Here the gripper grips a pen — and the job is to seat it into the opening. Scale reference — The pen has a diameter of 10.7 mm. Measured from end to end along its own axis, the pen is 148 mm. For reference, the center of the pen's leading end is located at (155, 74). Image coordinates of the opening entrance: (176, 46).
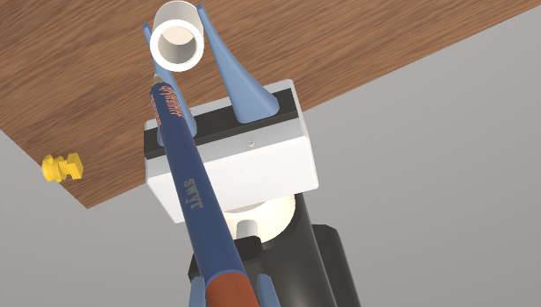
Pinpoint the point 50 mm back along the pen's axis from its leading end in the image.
(172, 124)
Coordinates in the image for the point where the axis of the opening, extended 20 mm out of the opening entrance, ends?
(175, 65)
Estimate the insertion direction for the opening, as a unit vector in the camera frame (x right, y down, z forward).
[0.00, -0.65, 0.76]
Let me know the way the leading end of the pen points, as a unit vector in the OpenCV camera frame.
[-0.20, -0.57, 0.79]
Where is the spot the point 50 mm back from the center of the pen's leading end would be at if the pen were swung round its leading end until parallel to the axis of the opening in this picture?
(146, 134)
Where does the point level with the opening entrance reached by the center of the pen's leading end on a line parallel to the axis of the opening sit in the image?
(157, 64)
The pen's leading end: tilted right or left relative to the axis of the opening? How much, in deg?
left, 10.6°
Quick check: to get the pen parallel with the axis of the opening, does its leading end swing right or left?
right
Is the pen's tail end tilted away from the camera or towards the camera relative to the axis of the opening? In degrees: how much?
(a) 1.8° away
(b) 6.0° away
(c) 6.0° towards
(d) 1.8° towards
c
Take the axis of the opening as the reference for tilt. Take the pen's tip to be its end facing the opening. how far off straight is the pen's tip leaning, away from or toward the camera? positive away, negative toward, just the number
+6.0°
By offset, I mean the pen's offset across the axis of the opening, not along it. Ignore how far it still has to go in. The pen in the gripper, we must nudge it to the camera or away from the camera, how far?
To the camera, 10.1 mm.
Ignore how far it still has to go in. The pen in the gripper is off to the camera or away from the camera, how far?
Away from the camera, 10.1 mm.
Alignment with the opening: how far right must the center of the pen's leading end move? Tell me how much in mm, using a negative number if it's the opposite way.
+8.2
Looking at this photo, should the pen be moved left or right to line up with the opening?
It should be moved right.
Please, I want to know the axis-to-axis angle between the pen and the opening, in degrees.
12.2°
